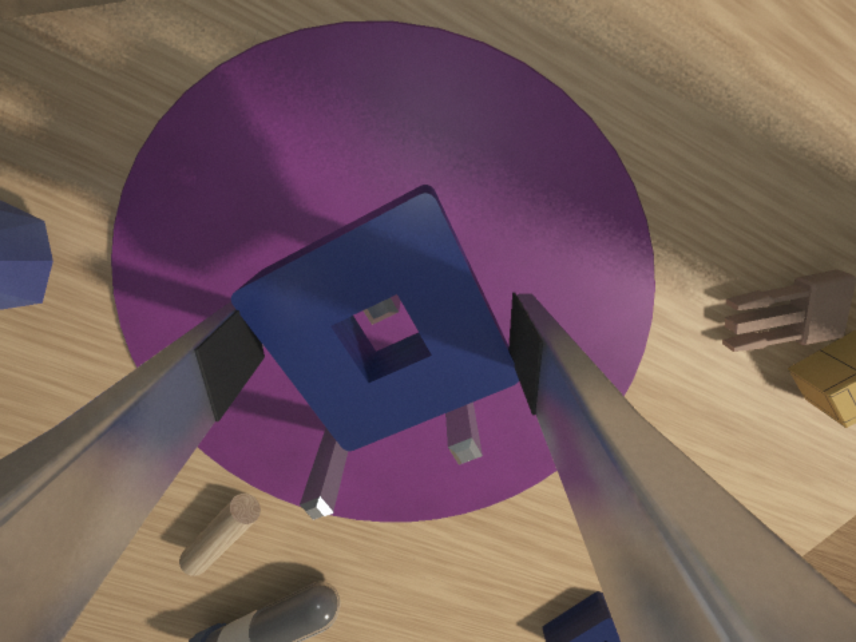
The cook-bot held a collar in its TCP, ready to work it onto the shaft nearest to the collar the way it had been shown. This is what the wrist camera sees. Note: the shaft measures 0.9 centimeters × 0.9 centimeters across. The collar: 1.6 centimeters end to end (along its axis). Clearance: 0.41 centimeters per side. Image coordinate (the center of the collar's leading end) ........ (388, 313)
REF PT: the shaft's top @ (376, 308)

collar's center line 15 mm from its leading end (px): (382, 339)
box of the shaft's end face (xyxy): [364, 297, 388, 319]
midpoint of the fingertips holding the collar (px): (384, 325)
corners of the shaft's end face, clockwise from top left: (364, 305), (380, 297), (388, 312), (373, 319)
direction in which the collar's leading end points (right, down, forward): [0.00, -0.42, 0.91]
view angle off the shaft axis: 24°
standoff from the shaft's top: 6.2 mm
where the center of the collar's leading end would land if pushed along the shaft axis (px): (390, 304)
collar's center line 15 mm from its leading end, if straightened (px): (382, 339)
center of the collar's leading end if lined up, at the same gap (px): (374, 317)
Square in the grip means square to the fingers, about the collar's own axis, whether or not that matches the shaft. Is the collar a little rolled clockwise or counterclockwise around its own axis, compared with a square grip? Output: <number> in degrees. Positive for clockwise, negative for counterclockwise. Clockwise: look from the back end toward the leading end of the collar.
-25
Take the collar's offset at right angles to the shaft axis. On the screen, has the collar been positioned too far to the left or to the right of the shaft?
It has been positioned too far to the right.
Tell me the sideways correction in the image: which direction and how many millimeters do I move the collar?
Left, 3.3 mm
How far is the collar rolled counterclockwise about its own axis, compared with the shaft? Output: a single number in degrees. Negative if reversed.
0
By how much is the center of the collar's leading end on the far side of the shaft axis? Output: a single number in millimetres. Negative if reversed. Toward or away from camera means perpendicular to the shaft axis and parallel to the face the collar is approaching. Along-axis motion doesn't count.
-2.3
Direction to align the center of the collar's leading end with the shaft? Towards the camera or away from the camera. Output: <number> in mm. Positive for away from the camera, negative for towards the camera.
2.3
